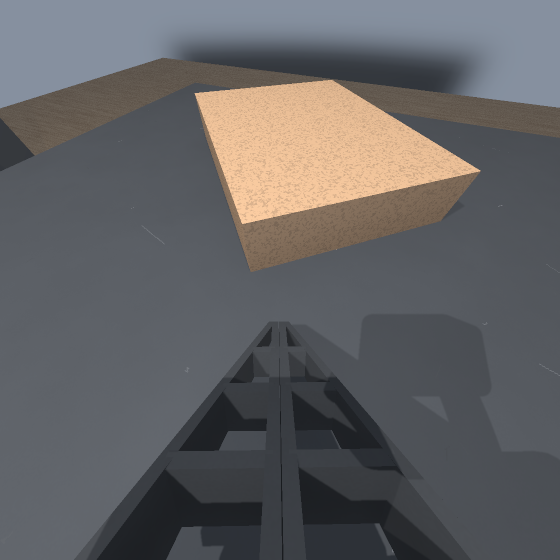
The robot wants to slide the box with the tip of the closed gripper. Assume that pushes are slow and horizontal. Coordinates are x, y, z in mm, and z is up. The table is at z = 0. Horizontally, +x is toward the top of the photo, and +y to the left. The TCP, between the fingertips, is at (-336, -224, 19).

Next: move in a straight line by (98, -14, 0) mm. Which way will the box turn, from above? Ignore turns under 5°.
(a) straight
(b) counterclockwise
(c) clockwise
a

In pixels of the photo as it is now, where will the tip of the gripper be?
(297, 203)

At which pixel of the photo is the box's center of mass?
(302, 149)
